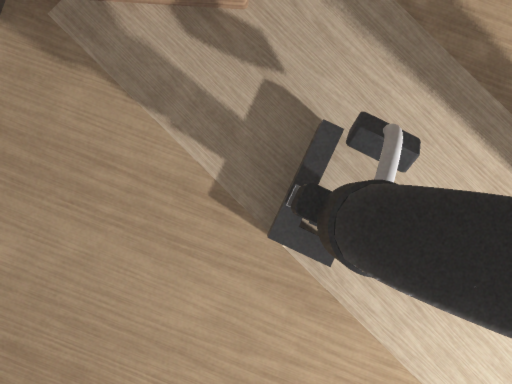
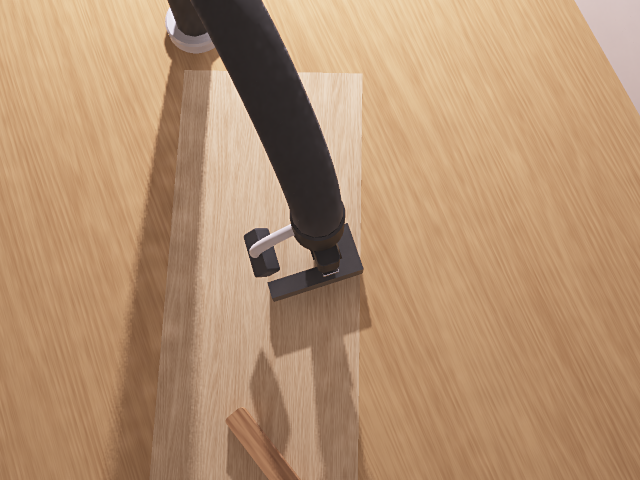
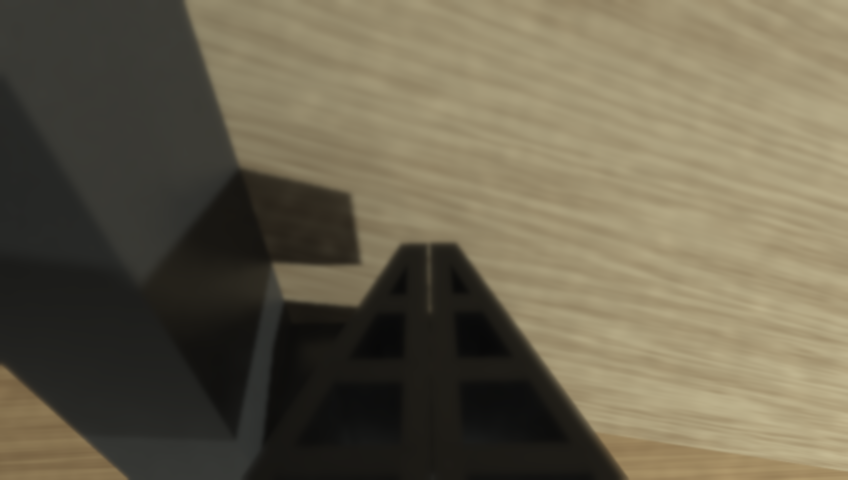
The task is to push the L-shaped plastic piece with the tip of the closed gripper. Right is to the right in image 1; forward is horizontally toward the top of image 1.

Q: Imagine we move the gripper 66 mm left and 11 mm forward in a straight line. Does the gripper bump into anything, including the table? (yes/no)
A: yes
